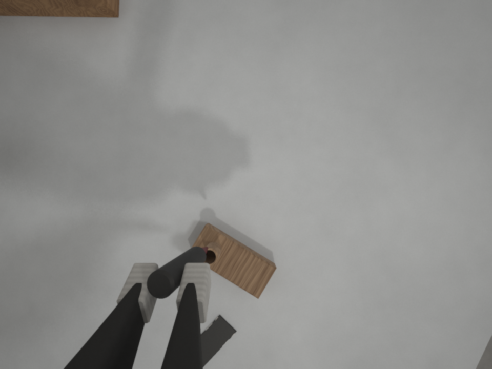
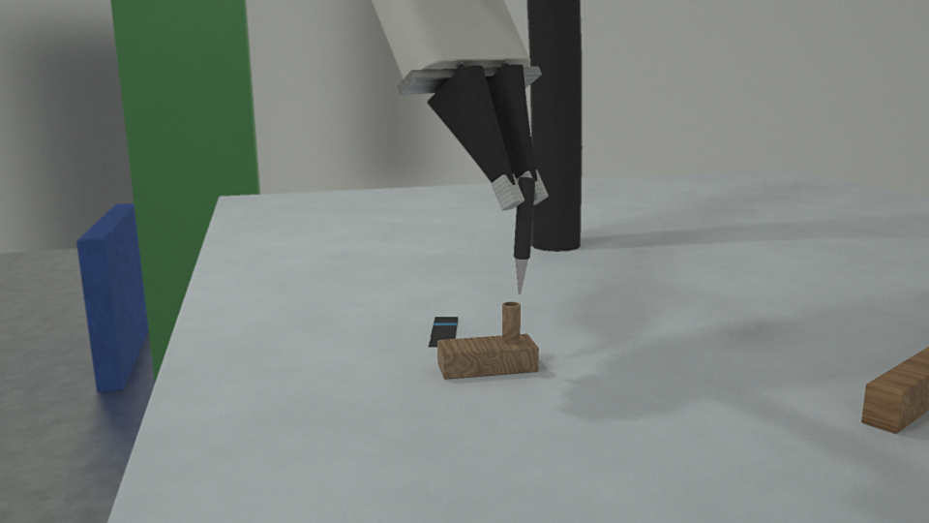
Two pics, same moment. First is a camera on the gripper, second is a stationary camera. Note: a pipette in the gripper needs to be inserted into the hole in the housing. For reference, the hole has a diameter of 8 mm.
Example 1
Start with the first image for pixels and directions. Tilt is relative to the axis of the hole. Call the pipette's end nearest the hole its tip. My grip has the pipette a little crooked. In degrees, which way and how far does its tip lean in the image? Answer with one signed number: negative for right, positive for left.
-5°
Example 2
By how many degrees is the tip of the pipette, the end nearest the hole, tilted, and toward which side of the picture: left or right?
5° to the right
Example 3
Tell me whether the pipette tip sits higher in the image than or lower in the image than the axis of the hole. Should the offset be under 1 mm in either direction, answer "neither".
higher
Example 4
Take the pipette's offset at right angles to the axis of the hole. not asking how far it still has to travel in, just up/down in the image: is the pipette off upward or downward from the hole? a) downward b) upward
b
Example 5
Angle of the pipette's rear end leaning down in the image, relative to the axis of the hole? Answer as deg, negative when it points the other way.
+1
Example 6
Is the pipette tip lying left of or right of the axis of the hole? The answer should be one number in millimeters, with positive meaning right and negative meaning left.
-0.1
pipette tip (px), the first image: (207,248)
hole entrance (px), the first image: (208,257)
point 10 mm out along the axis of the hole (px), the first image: (206,260)
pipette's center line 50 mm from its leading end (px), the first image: (175,272)
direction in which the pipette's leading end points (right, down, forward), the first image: [0.10, 0.04, 0.99]
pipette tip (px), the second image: (519,293)
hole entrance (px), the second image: (511,304)
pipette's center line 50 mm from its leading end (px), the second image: (525,204)
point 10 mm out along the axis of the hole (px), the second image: (511,287)
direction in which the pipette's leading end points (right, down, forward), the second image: [-0.05, 0.98, 0.17]
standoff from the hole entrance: 7.5 mm
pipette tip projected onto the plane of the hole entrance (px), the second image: (519,306)
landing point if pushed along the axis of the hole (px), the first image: (208,245)
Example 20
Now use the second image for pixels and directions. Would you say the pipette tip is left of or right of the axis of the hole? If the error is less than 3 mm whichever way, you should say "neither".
right
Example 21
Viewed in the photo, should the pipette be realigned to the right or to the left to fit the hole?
Left
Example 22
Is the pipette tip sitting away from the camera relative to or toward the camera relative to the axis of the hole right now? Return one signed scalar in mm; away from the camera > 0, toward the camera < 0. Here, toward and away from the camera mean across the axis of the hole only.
-4.4
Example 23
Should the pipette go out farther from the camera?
Yes
